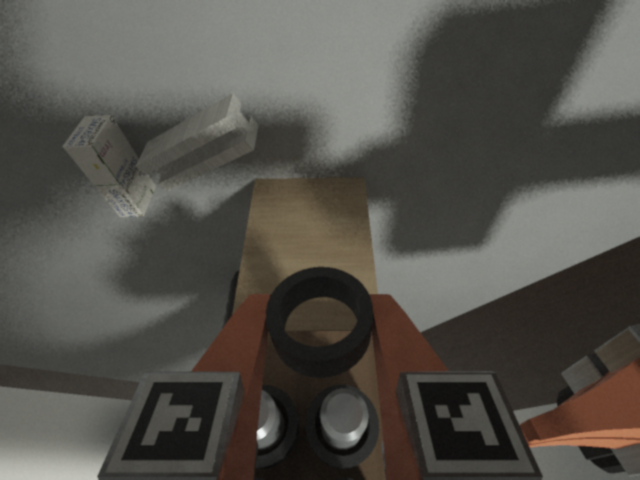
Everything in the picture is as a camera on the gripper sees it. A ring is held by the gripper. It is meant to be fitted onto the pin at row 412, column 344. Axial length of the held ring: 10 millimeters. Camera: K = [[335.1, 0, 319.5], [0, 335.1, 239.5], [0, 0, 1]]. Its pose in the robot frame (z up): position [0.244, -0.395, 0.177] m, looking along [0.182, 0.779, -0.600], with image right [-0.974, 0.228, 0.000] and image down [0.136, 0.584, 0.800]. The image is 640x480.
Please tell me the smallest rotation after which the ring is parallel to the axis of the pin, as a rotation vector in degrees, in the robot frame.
[-7, 1, -3]
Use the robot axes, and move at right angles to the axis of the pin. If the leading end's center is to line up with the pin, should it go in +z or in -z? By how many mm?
+z, 15.9 mm
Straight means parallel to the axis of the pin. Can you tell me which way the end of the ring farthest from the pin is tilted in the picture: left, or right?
Left
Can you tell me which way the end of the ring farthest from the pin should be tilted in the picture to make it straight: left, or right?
Right
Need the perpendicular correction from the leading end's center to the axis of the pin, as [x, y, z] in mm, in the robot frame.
[-6.9, 1.5, 15.9]
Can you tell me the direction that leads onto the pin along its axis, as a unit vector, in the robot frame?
[0.21, 0.98, 0.00]
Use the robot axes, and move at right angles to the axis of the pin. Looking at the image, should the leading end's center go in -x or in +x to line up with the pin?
-x
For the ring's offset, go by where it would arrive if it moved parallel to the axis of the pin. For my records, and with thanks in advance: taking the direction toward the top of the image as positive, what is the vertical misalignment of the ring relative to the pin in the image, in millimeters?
+16.0 mm
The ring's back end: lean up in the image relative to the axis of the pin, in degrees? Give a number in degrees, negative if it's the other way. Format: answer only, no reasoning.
6.7
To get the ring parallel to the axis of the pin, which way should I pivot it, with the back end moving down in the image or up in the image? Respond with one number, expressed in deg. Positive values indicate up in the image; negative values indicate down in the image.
-6.7
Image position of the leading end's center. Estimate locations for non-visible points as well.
[321, 328]
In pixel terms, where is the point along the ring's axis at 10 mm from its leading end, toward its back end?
[319, 309]
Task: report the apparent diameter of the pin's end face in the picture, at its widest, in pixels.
41 px
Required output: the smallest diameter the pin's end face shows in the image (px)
36 px
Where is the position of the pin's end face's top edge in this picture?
[343, 393]
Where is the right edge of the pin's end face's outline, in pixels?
[362, 412]
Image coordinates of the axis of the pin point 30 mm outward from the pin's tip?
[349, 390]
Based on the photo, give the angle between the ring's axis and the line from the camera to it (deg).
28.9°
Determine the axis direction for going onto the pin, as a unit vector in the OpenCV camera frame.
[0.02, 0.60, 0.80]
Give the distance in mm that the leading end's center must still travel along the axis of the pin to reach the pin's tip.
Can't tell exactly when looking along the axis: roughly 29 to 42 mm. A side view would settle it.
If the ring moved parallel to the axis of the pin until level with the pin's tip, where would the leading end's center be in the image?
[322, 363]
